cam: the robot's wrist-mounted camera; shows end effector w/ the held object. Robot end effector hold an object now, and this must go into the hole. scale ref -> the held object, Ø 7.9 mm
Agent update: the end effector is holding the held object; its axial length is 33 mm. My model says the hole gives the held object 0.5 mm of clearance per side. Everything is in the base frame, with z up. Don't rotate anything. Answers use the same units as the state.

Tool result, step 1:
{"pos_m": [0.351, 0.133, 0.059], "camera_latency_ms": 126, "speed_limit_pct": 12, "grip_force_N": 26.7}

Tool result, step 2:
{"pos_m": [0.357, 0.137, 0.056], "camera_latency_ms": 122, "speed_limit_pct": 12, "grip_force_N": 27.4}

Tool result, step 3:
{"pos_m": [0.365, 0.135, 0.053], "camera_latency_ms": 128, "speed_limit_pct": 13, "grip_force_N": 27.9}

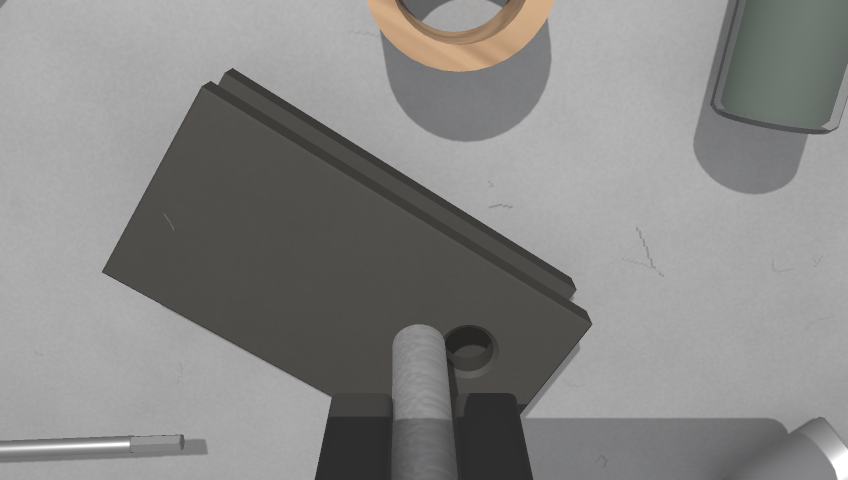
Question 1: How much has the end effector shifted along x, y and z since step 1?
[0.014, 0.002, -0.006]
